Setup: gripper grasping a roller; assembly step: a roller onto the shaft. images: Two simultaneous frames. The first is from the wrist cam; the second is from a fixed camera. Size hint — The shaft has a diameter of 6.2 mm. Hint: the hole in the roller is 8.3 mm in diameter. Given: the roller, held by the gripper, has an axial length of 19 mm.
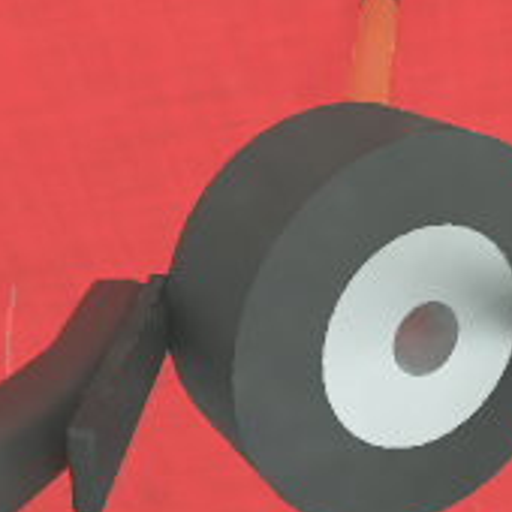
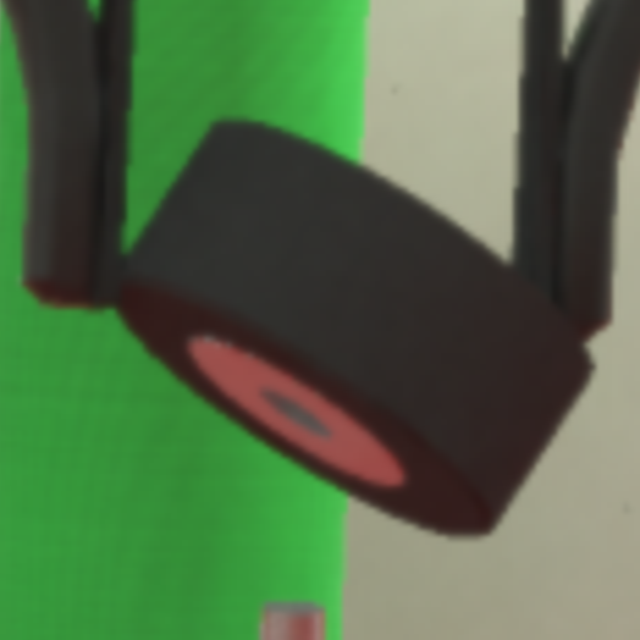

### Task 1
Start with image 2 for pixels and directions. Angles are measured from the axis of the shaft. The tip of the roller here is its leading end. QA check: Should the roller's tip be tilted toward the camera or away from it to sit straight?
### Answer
The tip should be tilted 25° away from the camera.

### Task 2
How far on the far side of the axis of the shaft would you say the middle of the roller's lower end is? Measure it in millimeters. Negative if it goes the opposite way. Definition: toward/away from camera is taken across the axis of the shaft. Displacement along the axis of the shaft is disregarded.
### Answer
4.2

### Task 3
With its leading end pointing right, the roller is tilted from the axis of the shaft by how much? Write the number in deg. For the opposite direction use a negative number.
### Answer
-30

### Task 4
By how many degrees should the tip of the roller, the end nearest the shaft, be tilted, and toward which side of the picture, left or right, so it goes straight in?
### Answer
30° to the right
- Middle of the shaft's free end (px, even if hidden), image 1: [345, 228]
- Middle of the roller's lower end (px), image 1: [337, 283]
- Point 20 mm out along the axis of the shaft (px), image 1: [331, 321]
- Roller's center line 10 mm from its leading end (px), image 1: [381, 311]
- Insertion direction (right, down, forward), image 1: [0.08, -0.57, 0.82]
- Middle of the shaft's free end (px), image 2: [293, 607]
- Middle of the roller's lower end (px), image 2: [296, 413]
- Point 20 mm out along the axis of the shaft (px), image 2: [301, 401]
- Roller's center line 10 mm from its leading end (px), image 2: [352, 327]
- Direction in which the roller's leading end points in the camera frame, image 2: [-0.54, 0.83, -0.13]
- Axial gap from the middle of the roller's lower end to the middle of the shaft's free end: 18.1 mm
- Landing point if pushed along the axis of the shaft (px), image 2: [289, 597]
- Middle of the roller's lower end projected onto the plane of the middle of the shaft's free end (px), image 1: [349, 202]
